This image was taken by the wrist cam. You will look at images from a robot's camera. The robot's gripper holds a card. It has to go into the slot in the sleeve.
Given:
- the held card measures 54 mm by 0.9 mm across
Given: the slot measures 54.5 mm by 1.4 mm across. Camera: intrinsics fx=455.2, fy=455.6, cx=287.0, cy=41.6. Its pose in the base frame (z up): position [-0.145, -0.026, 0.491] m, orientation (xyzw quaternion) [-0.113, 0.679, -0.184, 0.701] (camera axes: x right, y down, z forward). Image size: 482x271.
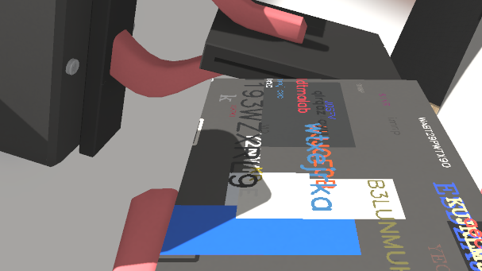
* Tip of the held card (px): (314, 80)
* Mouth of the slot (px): (306, 82)
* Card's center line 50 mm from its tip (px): (335, 225)
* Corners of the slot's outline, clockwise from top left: (218, 57), (391, 102), (389, 106), (217, 62)
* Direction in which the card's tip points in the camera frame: [-0.01, -0.40, 0.92]
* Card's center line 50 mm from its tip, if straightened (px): (335, 225)
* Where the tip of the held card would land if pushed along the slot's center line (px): (312, 63)

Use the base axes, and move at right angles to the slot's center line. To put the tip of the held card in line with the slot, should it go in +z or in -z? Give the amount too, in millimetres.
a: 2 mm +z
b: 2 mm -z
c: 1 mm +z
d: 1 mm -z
d

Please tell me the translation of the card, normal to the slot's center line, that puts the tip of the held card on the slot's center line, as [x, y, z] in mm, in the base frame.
[3.0, 5.7, -0.8]

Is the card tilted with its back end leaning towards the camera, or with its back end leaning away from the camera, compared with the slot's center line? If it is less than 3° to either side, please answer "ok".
ok

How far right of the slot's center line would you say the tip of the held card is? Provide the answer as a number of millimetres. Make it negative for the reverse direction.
2

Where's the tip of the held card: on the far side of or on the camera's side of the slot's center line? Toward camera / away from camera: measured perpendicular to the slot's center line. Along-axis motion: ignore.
Camera's side

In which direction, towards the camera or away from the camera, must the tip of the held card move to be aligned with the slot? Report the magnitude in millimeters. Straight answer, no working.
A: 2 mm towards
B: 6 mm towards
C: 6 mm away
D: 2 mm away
C

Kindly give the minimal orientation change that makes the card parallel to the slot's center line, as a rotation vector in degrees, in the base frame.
[0, 0, 0]

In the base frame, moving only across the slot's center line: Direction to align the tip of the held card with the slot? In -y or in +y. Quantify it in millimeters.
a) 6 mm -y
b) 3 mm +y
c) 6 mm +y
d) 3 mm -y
c

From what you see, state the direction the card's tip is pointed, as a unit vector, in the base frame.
[0.87, -0.44, 0.22]

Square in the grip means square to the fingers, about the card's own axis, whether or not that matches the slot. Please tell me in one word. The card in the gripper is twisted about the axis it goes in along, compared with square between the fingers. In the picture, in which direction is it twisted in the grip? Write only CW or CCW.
CW

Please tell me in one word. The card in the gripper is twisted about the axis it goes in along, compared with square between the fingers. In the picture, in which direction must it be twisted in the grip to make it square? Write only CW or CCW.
CCW

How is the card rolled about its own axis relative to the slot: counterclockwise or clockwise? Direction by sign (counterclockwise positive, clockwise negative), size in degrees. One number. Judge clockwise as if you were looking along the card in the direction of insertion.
16

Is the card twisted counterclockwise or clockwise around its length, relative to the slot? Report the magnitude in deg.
Counterclockwise, 16°

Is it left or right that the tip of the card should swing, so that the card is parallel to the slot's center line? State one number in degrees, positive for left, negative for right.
0
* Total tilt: 0°
